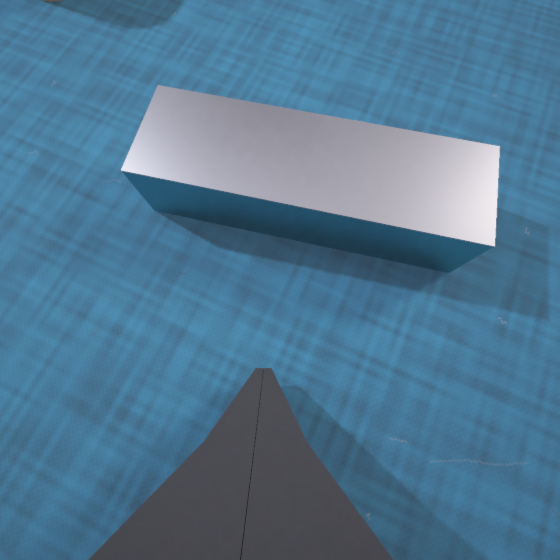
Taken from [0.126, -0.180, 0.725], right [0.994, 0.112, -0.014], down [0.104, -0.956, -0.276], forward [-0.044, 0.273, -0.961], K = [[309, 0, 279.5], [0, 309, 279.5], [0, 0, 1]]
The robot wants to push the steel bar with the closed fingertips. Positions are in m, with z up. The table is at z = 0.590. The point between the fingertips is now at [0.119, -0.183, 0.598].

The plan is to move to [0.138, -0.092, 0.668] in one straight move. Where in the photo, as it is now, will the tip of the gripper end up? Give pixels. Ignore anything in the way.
[367, 17]

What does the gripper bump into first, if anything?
Nothing

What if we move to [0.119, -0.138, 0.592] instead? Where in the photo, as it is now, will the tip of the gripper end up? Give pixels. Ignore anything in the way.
[278, 272]
